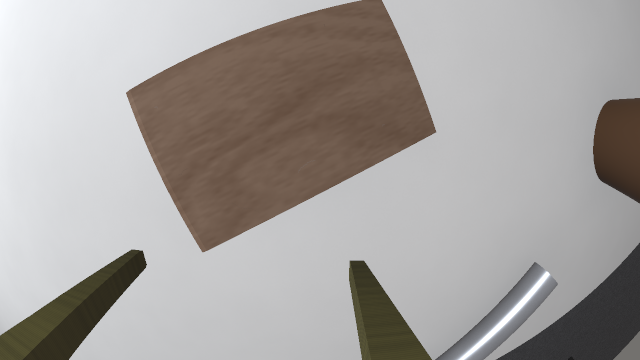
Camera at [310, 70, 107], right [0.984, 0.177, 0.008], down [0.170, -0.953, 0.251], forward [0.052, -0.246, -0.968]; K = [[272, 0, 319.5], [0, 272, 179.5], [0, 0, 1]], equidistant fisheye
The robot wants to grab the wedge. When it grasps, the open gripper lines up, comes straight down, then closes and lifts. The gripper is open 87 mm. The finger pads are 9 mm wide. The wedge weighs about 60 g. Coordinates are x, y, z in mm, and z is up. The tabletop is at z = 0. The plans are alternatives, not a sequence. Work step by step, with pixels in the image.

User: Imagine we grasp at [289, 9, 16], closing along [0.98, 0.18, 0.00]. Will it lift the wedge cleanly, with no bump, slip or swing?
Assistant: Open fingertips: [150, 251] and [350, 260]
Their height above the table: 16 mm
Way in: clear.
Between the pads: nothing. They close 7 mm to the side of it.
Answer: No

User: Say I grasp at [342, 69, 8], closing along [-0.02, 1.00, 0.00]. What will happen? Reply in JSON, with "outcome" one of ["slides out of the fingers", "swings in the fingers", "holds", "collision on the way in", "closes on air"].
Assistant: Open fingertips: [378, 236] and [418, 23]
Their height above the table: 8 mm
Way in: clear.
The fingers overlap it by 3 mm from their tips.
They meet a corner or a slope.
That's too steep for friction to hold.
Answer: {"outcome": "slides out of the fingers"}
